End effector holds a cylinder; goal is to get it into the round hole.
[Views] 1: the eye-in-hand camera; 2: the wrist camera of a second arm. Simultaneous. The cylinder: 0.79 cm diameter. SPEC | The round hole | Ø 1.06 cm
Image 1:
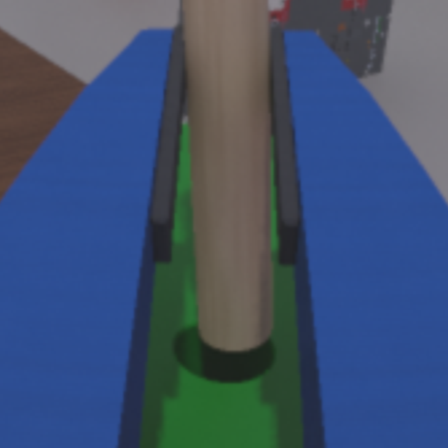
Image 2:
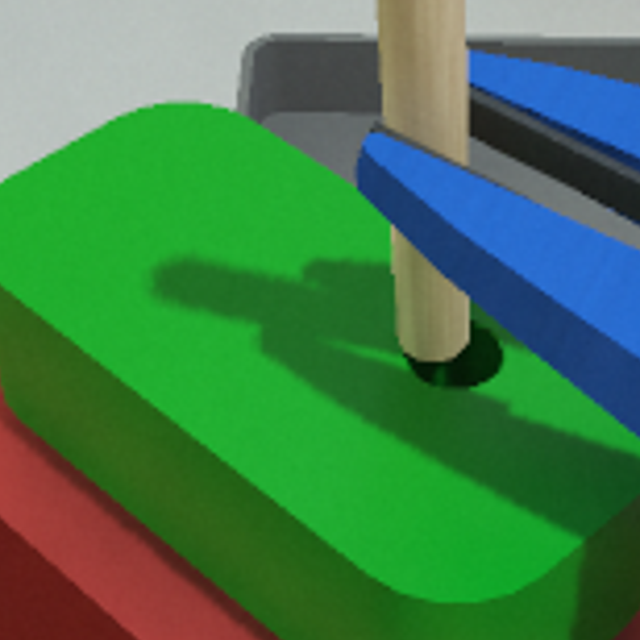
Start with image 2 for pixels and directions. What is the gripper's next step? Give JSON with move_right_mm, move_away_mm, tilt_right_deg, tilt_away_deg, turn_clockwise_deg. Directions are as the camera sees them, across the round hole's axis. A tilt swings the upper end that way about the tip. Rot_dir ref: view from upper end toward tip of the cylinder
{"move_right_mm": 2.4, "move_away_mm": -2.2, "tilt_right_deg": 2, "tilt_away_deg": 7, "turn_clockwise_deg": 0}
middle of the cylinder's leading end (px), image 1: (235, 328)
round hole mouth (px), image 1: (224, 349)
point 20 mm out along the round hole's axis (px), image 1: (246, 188)
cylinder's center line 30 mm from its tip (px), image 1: (227, 74)
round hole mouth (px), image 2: (454, 352)
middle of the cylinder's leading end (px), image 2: (433, 333)
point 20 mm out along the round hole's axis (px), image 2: (461, 209)
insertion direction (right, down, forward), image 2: [0.00, 0.64, 0.77]
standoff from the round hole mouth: 1 mm
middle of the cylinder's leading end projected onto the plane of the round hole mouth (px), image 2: (433, 338)
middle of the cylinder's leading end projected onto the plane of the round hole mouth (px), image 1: (234, 332)

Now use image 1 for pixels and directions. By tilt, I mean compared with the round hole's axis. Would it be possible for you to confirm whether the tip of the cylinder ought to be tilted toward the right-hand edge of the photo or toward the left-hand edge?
It ought to be tilted toward the left-hand edge.

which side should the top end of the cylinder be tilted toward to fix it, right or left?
right
